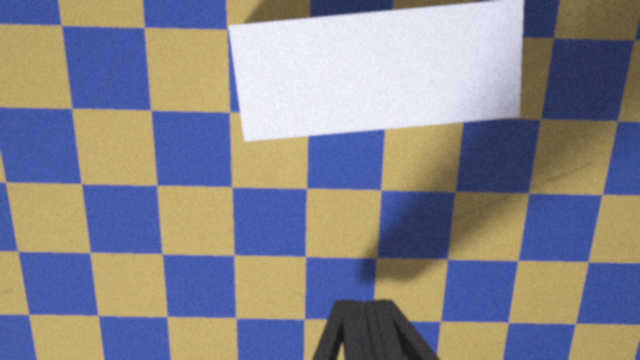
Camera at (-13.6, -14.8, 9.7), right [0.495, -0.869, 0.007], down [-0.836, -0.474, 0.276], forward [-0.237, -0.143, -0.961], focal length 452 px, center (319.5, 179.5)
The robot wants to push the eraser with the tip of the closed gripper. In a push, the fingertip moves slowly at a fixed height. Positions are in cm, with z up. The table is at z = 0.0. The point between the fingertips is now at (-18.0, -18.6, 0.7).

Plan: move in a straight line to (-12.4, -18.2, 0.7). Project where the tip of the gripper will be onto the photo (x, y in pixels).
(492, 82)

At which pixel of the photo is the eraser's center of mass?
(374, 71)

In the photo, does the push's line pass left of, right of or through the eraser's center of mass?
Right of it

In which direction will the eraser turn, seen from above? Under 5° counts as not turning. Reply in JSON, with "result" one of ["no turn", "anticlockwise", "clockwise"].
{"result": "anticlockwise"}
